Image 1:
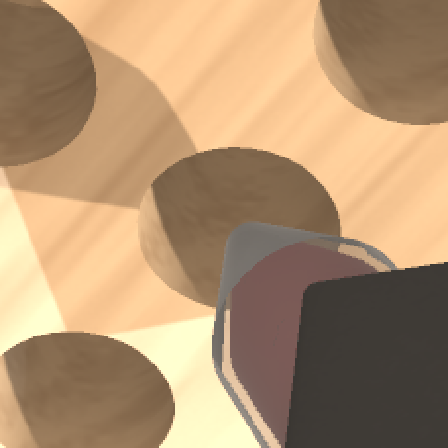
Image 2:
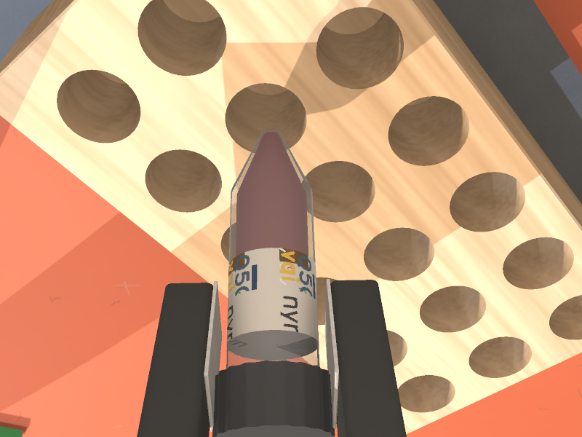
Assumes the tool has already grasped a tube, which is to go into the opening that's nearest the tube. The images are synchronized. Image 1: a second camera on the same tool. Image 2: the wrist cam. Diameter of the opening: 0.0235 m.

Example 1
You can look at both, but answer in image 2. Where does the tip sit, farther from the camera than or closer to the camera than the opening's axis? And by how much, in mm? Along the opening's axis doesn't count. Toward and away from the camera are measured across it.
2 mm farther
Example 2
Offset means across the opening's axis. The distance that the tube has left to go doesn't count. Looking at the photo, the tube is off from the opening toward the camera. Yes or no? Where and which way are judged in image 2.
No
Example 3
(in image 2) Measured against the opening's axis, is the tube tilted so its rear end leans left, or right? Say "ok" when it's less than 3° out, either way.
ok
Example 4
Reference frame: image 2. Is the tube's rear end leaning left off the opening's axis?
no
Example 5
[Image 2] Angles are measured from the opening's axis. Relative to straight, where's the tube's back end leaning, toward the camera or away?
It's leaning away from the camera.
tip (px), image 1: (249, 243)
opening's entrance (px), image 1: (239, 231)
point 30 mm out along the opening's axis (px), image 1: (225, 398)
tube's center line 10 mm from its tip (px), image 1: (279, 284)
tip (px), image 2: (271, 134)
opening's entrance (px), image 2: (265, 120)
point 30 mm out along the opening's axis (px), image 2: (263, 179)
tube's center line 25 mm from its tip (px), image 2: (271, 210)
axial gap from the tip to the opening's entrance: 5 mm
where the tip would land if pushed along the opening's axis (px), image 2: (271, 125)
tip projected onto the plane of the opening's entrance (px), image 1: (250, 218)
